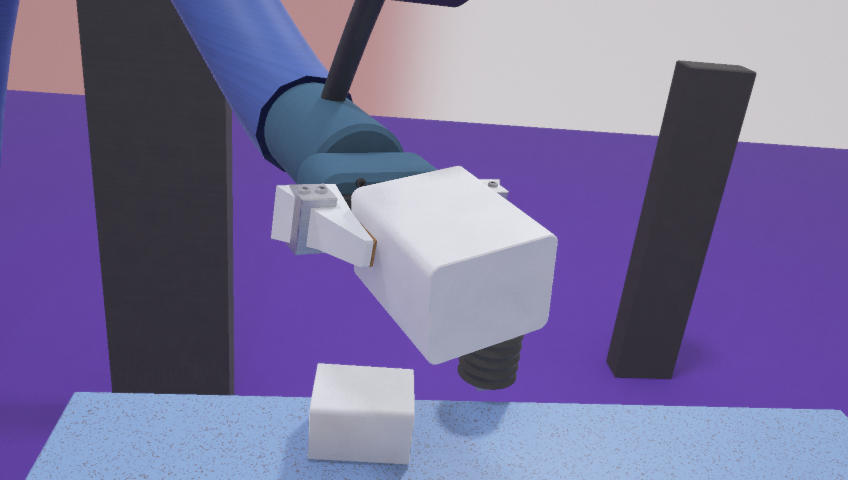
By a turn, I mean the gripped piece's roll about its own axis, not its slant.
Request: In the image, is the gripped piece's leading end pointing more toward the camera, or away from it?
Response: Toward
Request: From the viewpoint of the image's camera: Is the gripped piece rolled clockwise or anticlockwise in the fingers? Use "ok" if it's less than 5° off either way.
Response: Anticlockwise
